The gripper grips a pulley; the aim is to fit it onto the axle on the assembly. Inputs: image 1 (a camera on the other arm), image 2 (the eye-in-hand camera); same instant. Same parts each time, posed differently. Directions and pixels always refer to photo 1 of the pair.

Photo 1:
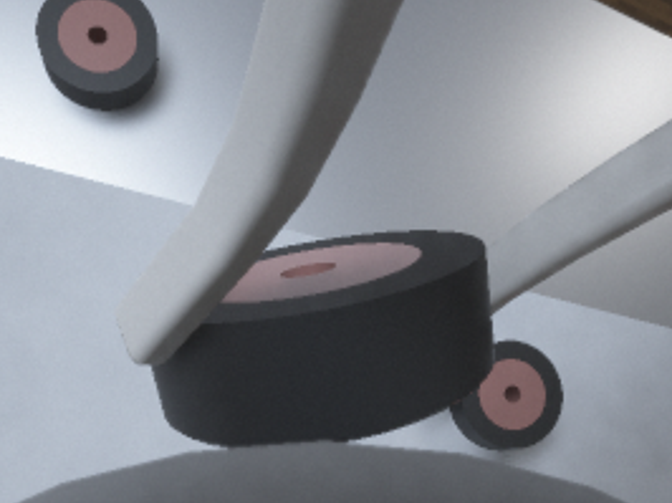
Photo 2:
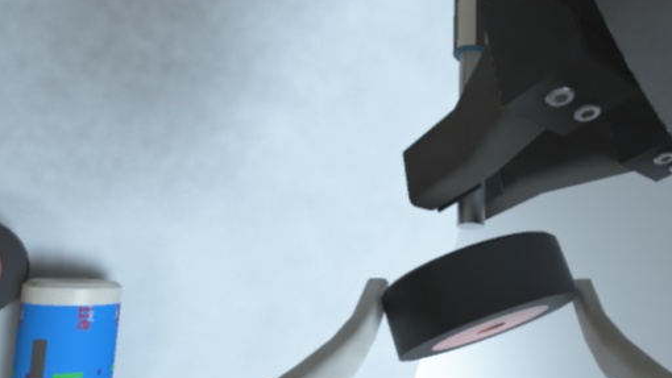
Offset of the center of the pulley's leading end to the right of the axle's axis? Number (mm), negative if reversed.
0.0

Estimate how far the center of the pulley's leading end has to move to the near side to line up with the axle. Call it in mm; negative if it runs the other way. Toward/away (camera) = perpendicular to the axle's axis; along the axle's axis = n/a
0.0

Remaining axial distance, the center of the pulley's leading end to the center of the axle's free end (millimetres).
9.9 mm

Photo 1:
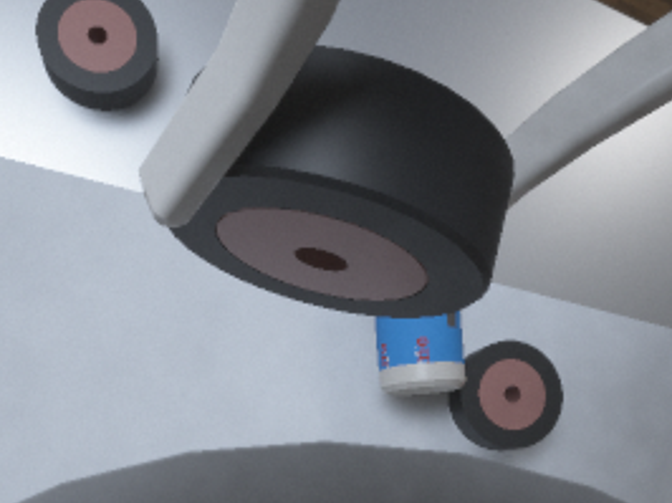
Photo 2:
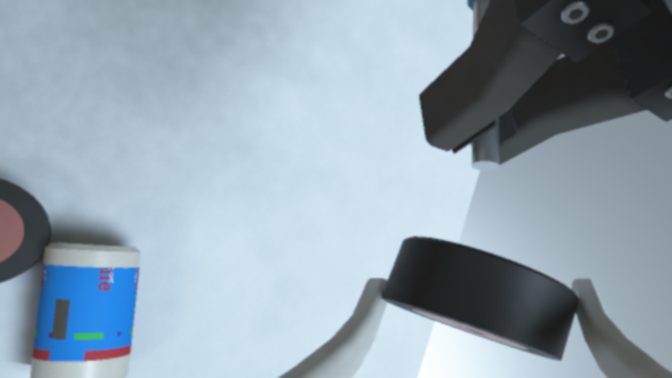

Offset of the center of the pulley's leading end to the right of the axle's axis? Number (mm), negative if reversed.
-1.1

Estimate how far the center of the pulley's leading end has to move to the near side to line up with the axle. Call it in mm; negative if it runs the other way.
-0.9

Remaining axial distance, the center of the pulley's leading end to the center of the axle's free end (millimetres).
24.9 mm

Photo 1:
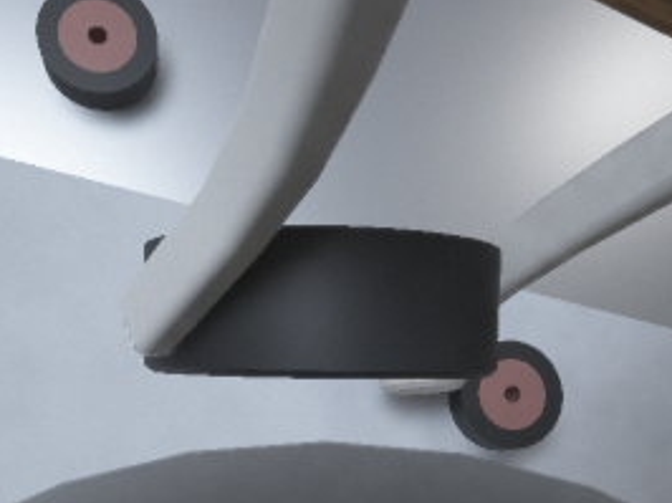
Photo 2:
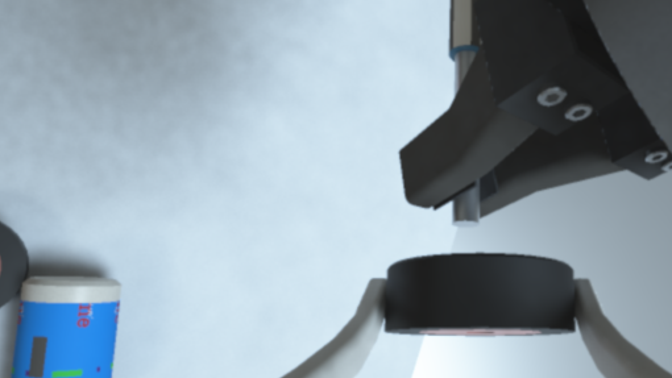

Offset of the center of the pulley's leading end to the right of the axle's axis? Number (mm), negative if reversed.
-1.0

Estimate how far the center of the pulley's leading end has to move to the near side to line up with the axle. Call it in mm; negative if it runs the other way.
-4.1

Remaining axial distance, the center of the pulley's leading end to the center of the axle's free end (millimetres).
10.9 mm

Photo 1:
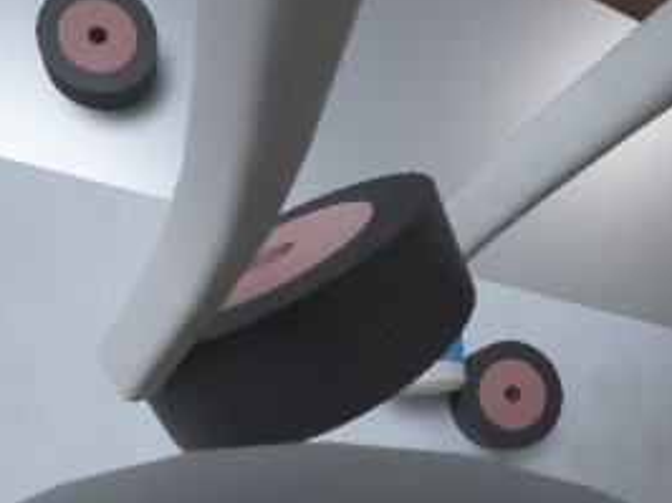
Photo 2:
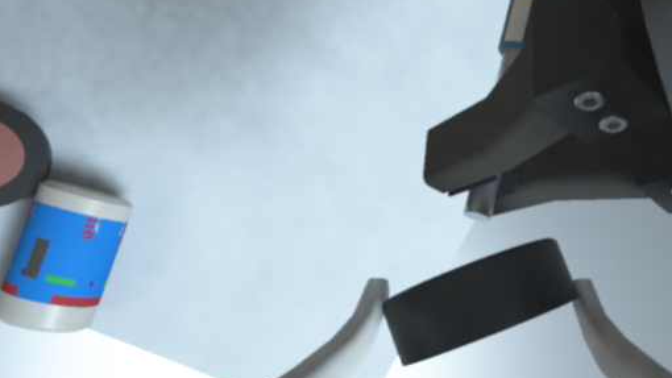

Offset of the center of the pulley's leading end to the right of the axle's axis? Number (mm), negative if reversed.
-1.2

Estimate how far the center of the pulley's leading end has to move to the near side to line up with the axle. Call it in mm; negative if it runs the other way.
-0.6

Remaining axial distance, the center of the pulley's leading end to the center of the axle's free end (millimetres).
12.8 mm
